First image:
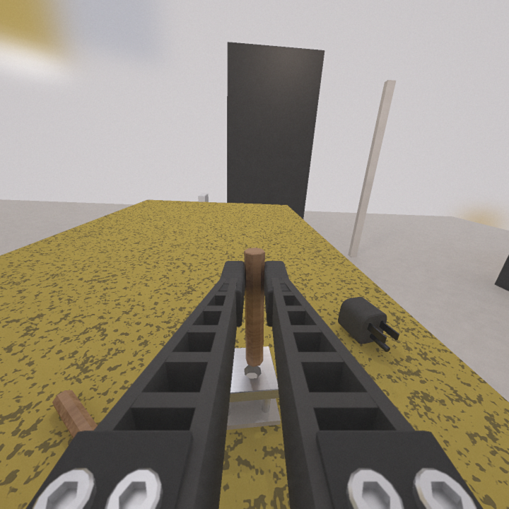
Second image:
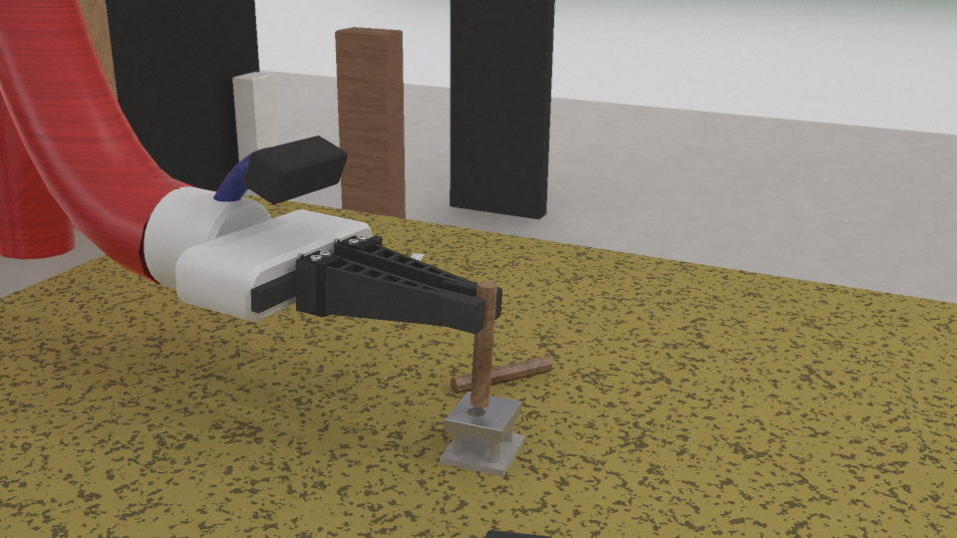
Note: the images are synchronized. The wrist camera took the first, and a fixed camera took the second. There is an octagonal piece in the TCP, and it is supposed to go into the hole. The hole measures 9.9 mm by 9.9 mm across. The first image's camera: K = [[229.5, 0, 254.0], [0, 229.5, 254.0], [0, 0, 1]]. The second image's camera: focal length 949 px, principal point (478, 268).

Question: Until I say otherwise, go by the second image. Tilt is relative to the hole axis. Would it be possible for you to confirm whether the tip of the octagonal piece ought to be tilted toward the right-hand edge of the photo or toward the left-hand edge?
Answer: It ought to be tilted toward the right-hand edge.
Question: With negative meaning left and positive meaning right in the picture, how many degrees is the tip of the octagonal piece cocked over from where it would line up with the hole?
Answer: -2°
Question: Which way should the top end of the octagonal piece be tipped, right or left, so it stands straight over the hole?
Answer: It should be tipped left.
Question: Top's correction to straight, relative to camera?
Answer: 2° toward the camera.
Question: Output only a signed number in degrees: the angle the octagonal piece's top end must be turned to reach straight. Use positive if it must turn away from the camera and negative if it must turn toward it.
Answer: -2
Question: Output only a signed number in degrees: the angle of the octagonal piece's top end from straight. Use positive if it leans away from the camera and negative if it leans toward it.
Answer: 2
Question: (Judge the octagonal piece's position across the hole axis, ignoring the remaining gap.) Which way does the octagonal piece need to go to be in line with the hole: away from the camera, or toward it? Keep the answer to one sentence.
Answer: It needs to go away from the camera.
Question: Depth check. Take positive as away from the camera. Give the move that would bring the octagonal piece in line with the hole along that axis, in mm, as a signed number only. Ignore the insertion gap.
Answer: +1.8
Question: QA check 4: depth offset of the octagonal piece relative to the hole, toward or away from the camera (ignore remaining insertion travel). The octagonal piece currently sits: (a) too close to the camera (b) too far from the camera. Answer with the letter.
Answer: a
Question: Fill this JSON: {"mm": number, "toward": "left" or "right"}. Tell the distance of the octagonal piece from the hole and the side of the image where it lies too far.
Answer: {"mm": 1.8, "toward": "right"}
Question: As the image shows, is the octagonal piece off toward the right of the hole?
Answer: Yes
